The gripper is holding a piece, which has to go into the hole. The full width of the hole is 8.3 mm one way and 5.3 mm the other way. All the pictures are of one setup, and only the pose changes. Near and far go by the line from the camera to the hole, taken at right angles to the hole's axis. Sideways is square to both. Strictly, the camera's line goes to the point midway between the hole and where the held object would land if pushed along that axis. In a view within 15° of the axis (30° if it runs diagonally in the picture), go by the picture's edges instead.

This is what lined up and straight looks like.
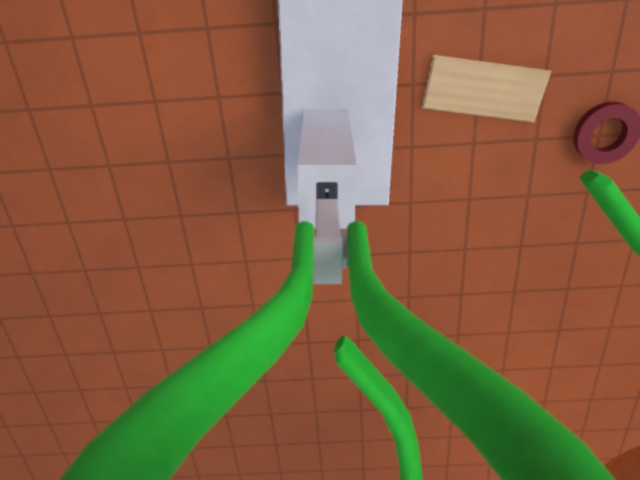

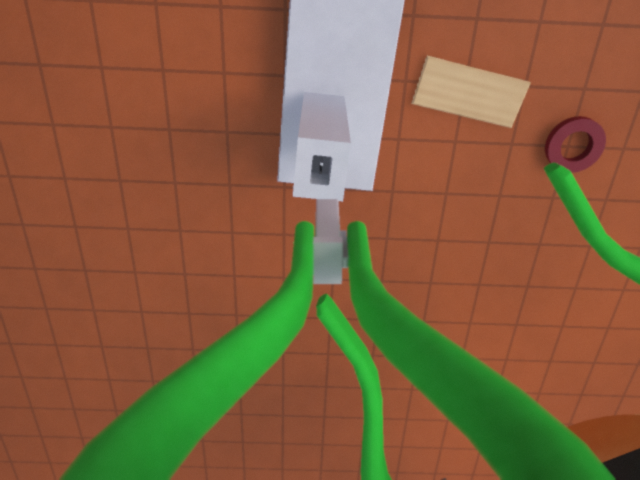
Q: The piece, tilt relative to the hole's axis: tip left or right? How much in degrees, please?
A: 0 degrees
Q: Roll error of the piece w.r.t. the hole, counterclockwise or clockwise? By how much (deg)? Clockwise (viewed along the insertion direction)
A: counterclockwise, 6 degrees
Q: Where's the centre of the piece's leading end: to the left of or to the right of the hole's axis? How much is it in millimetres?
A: right, 1.5 mm
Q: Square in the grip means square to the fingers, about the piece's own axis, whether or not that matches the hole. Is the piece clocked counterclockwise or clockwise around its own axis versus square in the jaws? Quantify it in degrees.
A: 0 degrees
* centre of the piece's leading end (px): [327, 214]
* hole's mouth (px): [321, 170]
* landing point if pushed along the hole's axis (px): [326, 174]
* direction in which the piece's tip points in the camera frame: [0.00, -0.49, 0.87]
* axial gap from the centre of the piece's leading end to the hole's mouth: 24.1 mm

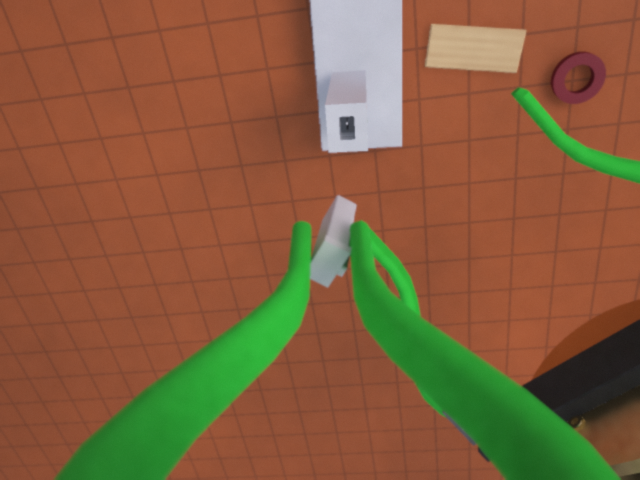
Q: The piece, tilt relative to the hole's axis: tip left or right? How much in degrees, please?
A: right, 5 degrees
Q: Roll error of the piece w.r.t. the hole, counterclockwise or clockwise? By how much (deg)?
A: clockwise, 31 degrees
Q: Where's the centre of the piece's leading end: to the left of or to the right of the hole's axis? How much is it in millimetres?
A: left, 0.3 mm
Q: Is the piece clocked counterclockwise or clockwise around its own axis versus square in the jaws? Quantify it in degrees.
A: clockwise, 27 degrees
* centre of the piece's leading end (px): [339, 212]
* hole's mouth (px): [347, 128]
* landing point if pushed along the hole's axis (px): [346, 121]
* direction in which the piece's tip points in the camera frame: [0.14, -0.52, 0.84]
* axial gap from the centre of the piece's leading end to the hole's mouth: 67.2 mm

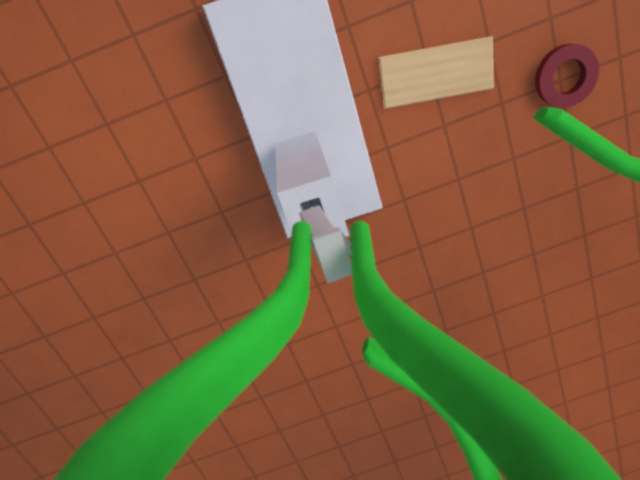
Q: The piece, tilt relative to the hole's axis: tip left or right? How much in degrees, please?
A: left, 7 degrees
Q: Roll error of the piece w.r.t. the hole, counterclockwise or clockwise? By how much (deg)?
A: 0 degrees
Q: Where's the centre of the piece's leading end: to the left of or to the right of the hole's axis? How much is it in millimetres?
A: left, 0.5 mm
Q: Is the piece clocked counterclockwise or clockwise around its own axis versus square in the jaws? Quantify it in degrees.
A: counterclockwise, 17 degrees
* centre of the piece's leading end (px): [314, 224]
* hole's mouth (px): [314, 214]
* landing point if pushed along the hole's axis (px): [310, 205]
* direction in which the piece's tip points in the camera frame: [-0.20, -0.33, 0.92]
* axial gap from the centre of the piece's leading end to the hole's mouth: 11.8 mm

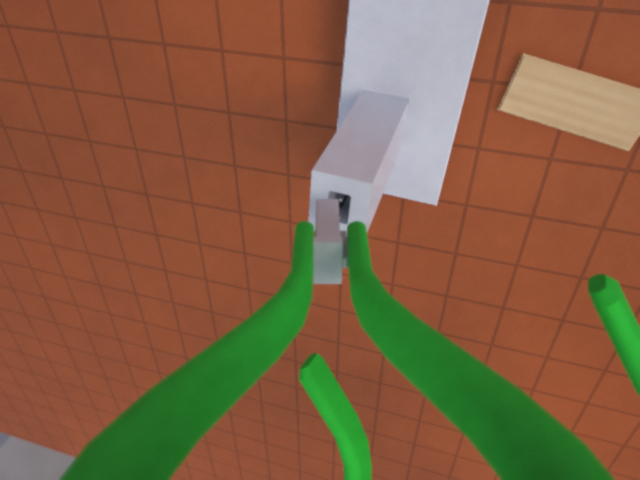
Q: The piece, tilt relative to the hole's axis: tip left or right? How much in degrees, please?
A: left, 13 degrees
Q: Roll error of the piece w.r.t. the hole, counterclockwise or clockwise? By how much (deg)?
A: counterclockwise, 6 degrees
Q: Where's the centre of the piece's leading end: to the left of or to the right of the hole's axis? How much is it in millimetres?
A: left, 1.6 mm
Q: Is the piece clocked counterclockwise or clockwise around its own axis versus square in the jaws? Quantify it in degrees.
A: 0 degrees
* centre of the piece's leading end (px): [327, 214]
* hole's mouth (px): [338, 207]
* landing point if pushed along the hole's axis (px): [330, 207]
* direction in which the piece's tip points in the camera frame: [0.00, -0.49, 0.87]
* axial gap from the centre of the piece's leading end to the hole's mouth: 2.7 mm

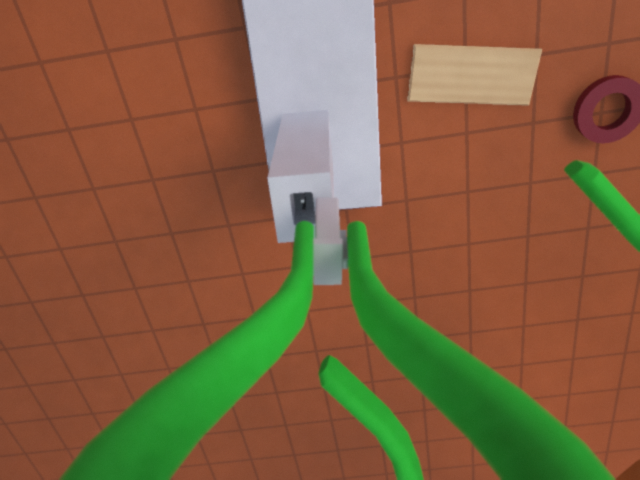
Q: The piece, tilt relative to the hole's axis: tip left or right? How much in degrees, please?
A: 0 degrees
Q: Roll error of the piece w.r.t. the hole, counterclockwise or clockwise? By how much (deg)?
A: clockwise, 5 degrees
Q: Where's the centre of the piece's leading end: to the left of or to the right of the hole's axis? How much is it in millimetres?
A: right, 5.5 mm
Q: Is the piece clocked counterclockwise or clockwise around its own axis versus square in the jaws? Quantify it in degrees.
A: 0 degrees
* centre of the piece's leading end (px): [327, 212]
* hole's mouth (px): [302, 208]
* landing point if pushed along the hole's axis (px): [327, 210]
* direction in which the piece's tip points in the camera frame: [0.00, -0.52, 0.85]
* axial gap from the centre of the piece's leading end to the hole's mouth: 1.2 mm
